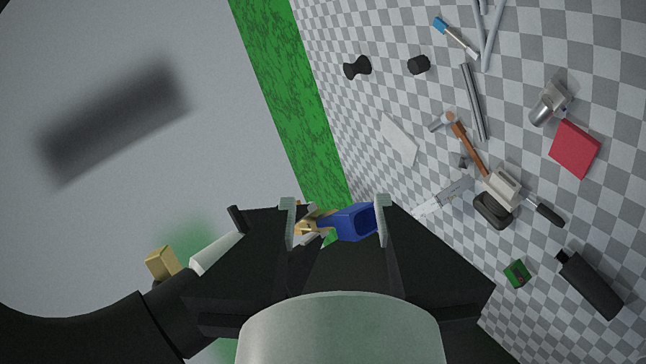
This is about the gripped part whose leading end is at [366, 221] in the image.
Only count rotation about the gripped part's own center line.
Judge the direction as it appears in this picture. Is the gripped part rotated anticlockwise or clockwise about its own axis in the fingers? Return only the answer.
clockwise
